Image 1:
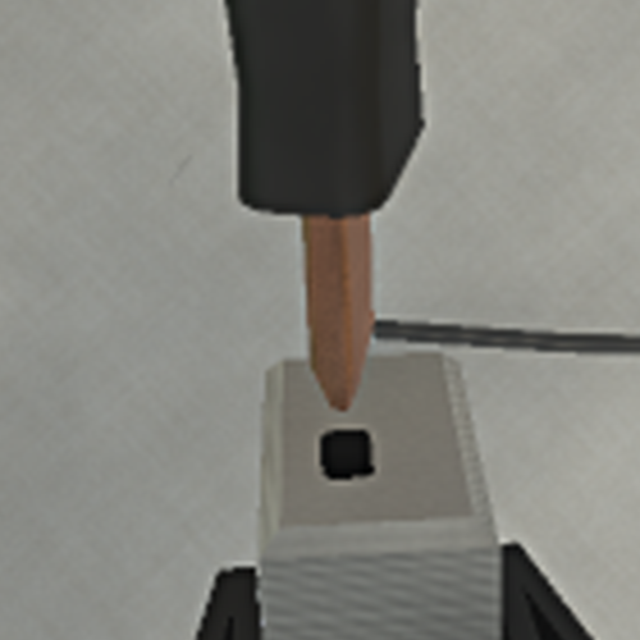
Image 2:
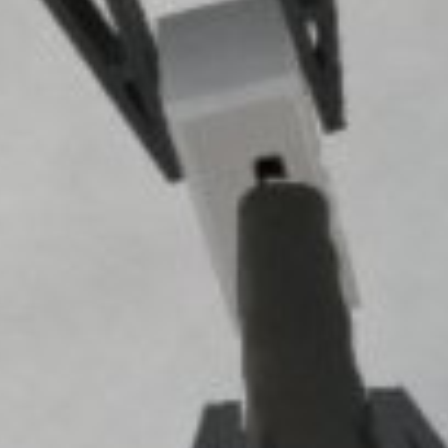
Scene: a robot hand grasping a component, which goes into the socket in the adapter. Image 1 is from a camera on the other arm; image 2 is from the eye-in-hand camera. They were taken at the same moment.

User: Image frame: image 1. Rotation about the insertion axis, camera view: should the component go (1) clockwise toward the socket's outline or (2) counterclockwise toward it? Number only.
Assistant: 2

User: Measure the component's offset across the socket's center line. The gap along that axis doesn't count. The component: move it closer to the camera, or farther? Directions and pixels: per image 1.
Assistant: Farther

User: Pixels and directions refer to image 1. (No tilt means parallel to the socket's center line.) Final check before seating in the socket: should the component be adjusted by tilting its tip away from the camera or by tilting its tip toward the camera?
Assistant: It should be adjusted by tilting its tip 8° toward the camera.

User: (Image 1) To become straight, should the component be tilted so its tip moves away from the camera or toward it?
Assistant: It should be tilted so its tip moves toward the camera.

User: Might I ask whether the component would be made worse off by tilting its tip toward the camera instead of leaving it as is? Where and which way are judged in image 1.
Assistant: No
